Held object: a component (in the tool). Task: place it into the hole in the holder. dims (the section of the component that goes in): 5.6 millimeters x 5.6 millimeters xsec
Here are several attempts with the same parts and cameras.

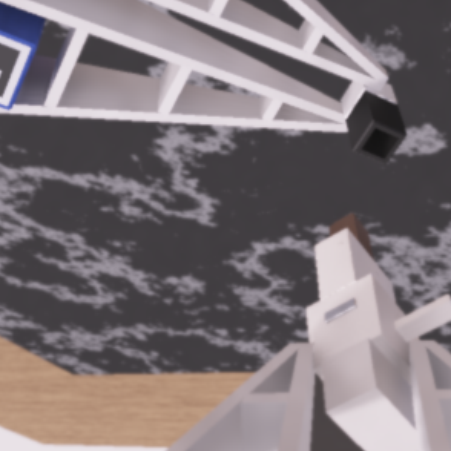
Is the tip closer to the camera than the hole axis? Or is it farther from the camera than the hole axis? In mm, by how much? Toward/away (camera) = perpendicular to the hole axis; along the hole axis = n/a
4 mm closer
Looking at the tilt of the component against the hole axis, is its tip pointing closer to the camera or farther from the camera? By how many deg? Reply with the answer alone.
2.4 degrees farther
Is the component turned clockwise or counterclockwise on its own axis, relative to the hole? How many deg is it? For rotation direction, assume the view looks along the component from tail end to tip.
28.0 degrees clockwise
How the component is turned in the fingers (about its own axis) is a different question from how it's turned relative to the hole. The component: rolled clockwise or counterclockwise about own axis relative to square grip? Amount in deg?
30.4 degrees counterclockwise

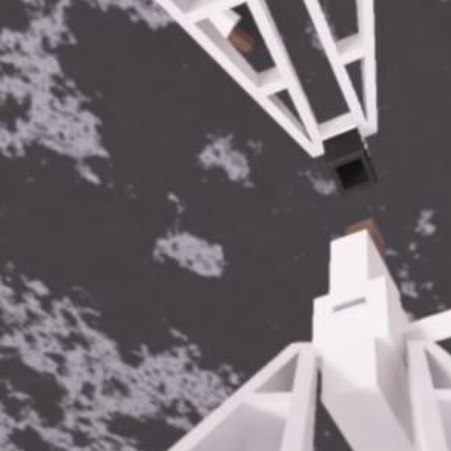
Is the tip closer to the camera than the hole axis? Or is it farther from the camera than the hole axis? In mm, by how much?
3 mm closer
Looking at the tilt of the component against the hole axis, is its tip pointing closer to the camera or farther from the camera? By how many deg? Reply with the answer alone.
3.4 degrees closer
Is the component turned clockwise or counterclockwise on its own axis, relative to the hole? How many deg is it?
2.8 degrees counterclockwise
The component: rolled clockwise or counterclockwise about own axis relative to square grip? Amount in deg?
22.2 degrees counterclockwise

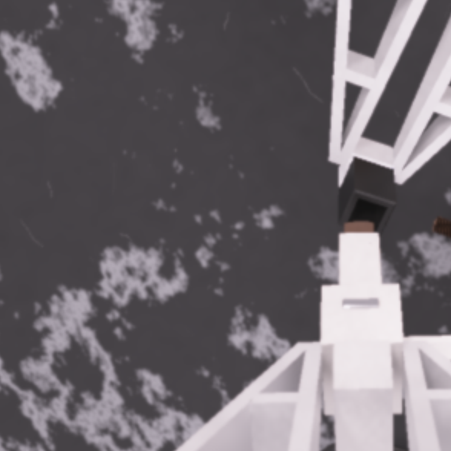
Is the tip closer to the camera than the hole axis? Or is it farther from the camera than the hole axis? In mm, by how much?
1 mm closer
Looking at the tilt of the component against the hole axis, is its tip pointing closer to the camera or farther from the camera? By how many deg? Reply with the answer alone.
0.2 degrees farther
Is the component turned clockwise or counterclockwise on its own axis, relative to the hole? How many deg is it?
22.2 degrees counterclockwise
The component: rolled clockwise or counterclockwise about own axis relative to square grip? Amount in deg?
0.0 degrees

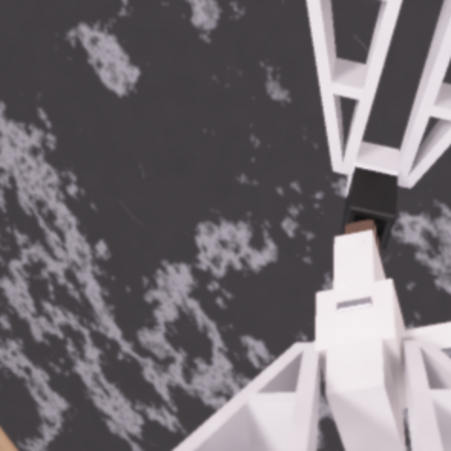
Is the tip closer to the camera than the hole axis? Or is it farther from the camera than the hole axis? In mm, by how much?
0 mm
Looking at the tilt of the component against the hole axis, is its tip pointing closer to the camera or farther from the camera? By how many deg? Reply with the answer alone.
5.1 degrees farther
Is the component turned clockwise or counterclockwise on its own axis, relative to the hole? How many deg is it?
25.7 degrees counterclockwise
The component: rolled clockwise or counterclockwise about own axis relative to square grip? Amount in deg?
12.0 degrees counterclockwise

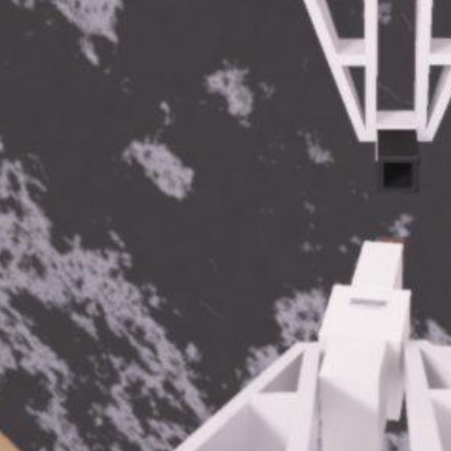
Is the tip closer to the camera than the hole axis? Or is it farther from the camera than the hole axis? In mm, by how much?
3 mm farther
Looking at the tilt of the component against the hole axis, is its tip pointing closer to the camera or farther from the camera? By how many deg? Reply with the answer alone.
4.1 degrees farther
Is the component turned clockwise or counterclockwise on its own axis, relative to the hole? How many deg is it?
0.4 degrees counterclockwise
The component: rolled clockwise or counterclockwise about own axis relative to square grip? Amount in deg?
0.4 degrees clockwise

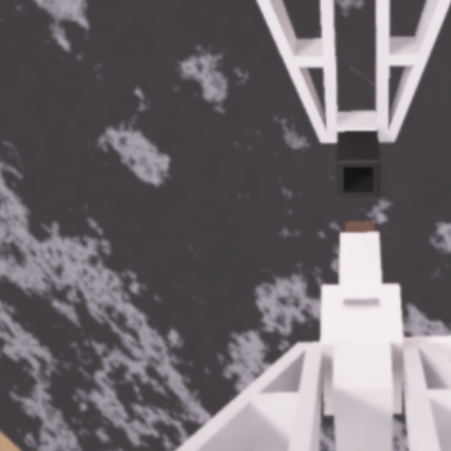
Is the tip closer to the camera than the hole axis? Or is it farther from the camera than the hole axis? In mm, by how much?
0 mm
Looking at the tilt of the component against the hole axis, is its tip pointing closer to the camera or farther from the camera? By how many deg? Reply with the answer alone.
0.0 degrees
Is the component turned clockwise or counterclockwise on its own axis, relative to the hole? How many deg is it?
0.0 degrees
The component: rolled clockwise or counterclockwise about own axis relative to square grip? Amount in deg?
0.0 degrees

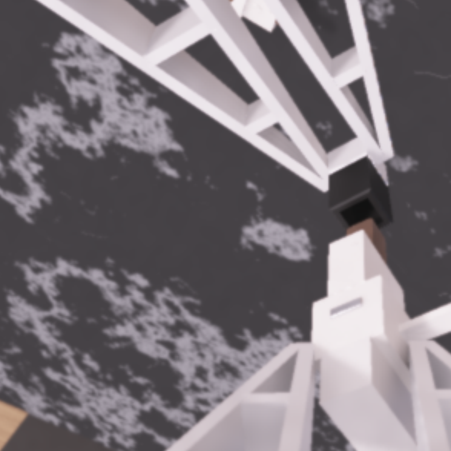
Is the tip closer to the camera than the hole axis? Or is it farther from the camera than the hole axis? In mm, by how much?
3 mm farther
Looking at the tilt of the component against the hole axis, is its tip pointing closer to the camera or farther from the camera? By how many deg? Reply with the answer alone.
1.2 degrees closer
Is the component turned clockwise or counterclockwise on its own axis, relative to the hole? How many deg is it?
1.4 degrees clockwise
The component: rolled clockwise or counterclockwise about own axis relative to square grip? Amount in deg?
27.1 degrees counterclockwise

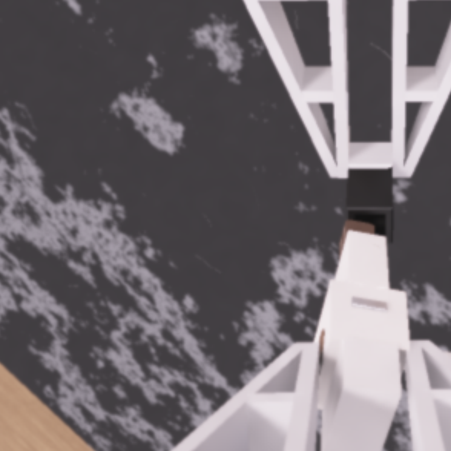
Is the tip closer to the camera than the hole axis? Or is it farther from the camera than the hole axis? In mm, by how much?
0 mm
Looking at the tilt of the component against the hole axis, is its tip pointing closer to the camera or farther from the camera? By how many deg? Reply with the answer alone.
4.5 degrees farther
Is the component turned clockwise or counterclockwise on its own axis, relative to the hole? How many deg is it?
13.8 degrees clockwise
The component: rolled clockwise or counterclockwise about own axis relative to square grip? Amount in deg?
13.8 degrees clockwise
